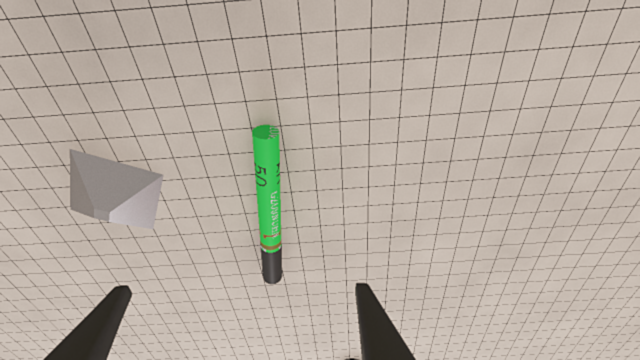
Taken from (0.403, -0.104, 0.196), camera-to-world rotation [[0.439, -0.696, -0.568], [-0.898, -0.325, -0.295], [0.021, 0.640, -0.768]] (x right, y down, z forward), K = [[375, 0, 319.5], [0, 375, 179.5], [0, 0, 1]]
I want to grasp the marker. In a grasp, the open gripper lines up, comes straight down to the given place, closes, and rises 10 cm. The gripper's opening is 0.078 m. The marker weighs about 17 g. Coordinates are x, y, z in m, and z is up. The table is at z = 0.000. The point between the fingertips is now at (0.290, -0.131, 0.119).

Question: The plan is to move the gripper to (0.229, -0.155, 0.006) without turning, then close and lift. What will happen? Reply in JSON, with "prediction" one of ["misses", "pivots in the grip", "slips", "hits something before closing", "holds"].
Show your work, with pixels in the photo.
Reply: Open fingertips: (214, 204) and (327, 203)
Their height above the table: 0.006 m
Way in: clear.
The fingers overlap it by 0.010 m from their tips.
Width at the pads: 0.015 m
Once gripped, the pads press on it head-on.
Weight: about 17 g
Center of mass: (269, 216), 0.010 m horizontally from the middle of where it's gripped
The pads can hold that.
Answer: {"prediction": "holds"}

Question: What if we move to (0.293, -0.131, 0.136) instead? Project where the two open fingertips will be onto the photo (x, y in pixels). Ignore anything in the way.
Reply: (111, 333) and (364, 330)
